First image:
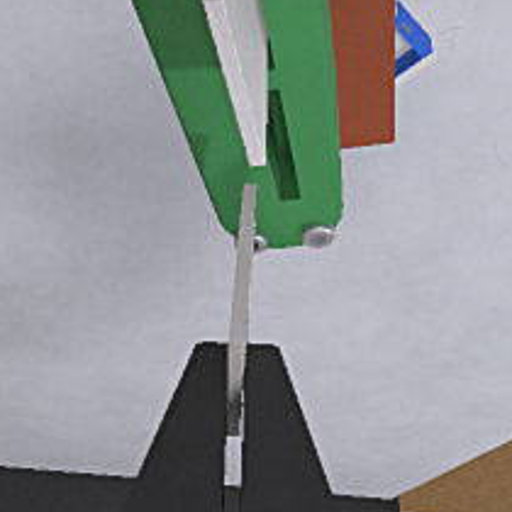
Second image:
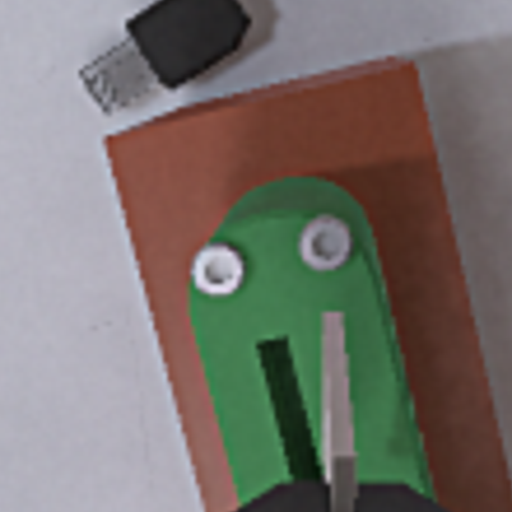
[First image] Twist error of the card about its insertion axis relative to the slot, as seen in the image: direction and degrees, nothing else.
clockwise 14°
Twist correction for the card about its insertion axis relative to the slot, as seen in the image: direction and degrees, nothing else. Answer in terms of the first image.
counterclockwise 14°
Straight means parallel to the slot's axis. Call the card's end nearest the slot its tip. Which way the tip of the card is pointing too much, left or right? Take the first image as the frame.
It points too much to the right.
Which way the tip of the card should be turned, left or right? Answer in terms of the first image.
It should be turned to the left.
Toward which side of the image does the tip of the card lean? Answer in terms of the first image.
Right
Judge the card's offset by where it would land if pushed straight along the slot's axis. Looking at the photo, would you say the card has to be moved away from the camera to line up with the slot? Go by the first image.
No
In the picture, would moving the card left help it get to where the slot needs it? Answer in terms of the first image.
No
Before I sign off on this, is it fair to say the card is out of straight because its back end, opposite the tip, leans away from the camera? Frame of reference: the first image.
No
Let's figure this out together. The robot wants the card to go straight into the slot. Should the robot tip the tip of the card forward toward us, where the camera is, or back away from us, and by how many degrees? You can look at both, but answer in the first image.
Forward toward us, 11 degrees.
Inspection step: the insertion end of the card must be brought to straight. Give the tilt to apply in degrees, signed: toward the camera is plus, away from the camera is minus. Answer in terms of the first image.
11°
